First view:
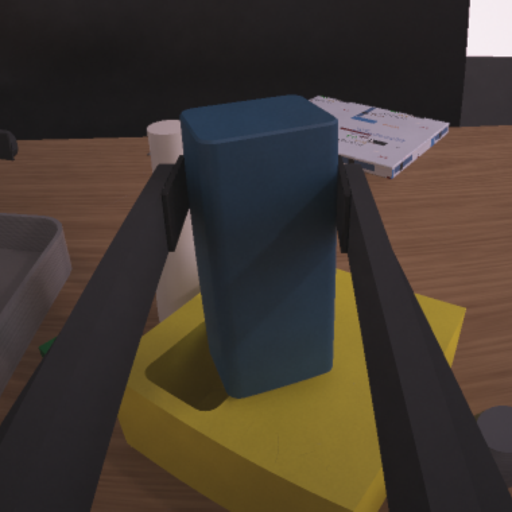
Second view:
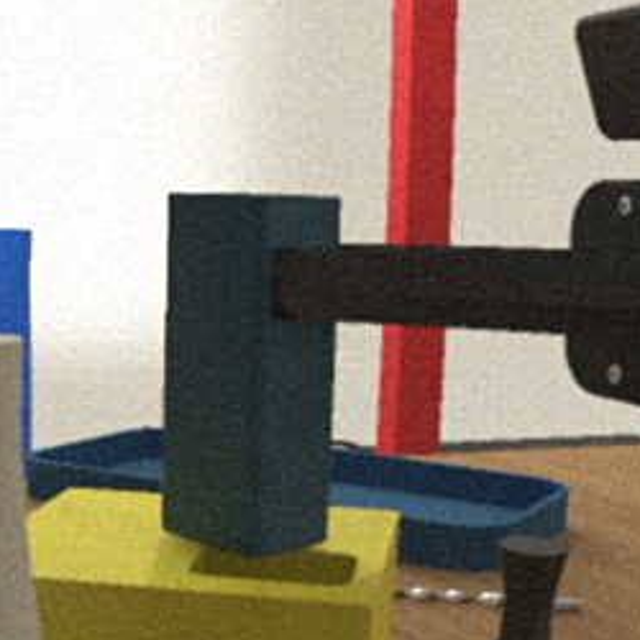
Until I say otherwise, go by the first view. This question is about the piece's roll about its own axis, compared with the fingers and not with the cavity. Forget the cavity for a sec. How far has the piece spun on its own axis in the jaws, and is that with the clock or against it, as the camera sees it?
22 degrees against the clock
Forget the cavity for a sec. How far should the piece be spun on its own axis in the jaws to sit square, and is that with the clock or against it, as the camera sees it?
22 degrees with the clock
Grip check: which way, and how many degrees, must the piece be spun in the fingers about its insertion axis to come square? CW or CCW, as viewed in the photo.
CW 22°
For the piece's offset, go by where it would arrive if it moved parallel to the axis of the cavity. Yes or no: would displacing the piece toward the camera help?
No
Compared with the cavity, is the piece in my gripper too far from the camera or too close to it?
It's too close to the camera.
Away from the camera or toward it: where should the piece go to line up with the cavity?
Away from it
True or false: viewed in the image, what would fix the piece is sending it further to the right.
False
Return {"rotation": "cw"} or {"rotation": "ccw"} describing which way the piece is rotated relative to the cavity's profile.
{"rotation": "cw"}
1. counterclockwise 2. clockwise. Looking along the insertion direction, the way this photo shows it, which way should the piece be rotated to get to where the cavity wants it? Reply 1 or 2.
1
